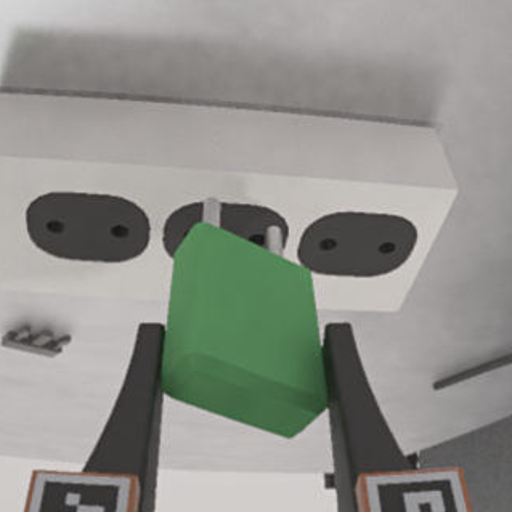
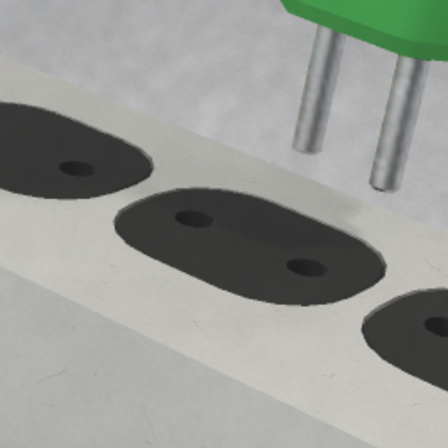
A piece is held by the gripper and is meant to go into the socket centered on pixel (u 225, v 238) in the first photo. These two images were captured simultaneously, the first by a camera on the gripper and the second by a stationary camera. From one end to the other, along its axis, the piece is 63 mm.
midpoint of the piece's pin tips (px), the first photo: (243, 217)
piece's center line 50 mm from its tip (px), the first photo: (245, 357)
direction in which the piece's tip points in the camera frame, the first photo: [0.00, -0.58, 0.81]
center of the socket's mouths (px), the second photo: (249, 242)
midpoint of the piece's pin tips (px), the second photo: (343, 170)
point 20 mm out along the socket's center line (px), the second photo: (272, 99)
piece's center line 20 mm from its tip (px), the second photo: (376, 23)
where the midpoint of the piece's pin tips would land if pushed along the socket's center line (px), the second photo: (333, 218)
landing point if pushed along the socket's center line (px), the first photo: (242, 198)

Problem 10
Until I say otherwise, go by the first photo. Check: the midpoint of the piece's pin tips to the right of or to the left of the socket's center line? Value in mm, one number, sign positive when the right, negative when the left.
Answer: 5.2

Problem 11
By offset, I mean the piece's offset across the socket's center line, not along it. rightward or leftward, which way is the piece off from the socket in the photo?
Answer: rightward

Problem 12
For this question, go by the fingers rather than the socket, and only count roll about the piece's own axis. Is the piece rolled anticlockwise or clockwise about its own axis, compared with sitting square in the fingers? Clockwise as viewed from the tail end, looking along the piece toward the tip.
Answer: clockwise

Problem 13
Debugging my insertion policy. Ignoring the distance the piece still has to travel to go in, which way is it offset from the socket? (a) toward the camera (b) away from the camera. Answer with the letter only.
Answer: a

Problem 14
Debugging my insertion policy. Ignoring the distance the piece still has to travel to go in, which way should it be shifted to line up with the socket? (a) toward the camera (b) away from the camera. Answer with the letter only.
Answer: b

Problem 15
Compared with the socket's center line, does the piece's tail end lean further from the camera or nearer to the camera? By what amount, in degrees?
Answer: nearer, 10°

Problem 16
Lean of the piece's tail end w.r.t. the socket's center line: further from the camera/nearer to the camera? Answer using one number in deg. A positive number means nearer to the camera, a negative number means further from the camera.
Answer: 10

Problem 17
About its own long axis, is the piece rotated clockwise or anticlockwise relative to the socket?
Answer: clockwise

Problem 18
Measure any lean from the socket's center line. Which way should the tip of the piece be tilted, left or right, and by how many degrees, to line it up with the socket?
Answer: Left, 2 degrees

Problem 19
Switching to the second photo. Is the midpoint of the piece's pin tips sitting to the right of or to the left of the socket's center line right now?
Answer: right

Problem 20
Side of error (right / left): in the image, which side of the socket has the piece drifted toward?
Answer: Right
